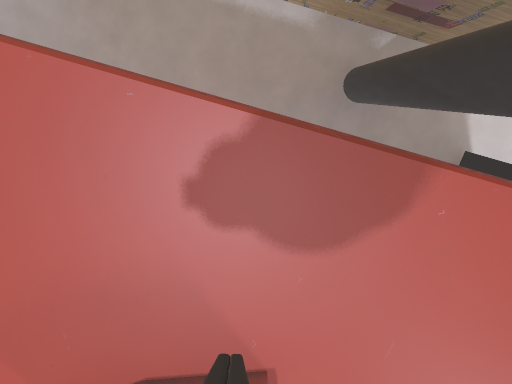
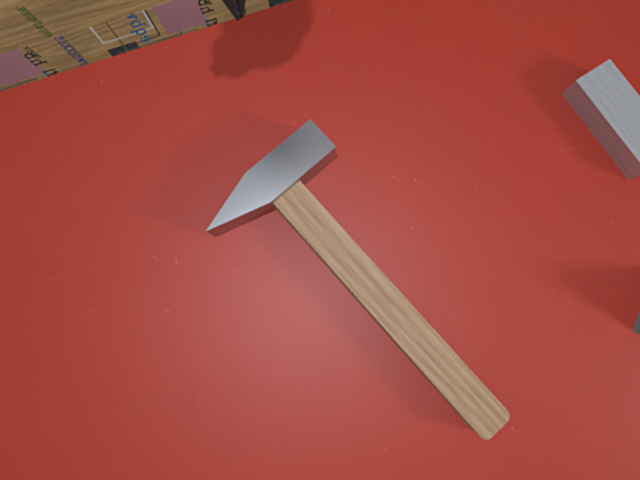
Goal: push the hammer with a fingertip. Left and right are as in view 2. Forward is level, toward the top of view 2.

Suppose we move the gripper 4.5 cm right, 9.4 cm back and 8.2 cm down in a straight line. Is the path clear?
No.
